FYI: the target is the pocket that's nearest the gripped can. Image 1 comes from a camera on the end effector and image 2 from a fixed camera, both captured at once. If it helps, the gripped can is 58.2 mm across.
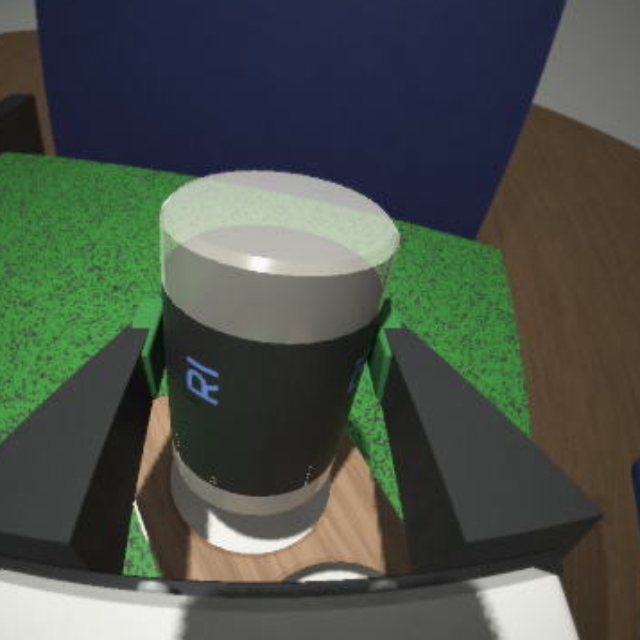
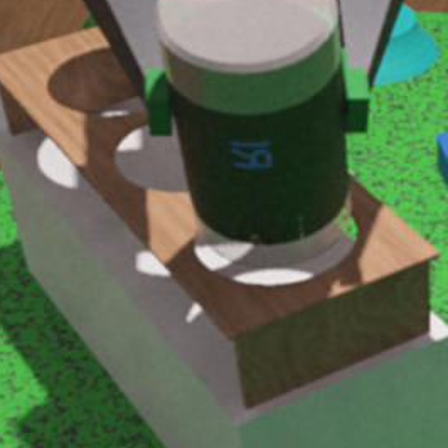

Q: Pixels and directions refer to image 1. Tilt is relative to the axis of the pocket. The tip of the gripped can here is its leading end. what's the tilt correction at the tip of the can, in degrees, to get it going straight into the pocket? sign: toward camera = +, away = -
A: -11.4°
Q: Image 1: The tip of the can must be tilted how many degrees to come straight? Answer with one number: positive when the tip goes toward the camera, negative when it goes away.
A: -11.4°
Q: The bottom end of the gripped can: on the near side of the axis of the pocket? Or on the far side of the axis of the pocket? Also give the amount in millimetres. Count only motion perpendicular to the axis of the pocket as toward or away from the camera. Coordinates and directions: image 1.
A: Far side, 5 mm
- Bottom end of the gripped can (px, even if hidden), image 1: (253, 448)
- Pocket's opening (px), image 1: (251, 474)
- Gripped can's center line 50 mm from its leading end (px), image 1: (265, 343)
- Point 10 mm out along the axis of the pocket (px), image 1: (252, 464)
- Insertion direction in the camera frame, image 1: [-0.10, 0.67, 0.74]
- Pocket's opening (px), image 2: (275, 232)
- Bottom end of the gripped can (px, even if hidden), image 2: (273, 213)
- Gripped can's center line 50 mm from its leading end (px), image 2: (259, 110)
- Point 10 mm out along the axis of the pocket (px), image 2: (273, 210)
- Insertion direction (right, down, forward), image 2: [0.00, 0.71, 0.71]
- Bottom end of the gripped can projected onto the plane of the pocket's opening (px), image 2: (276, 240)
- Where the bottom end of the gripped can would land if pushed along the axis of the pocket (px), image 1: (251, 461)
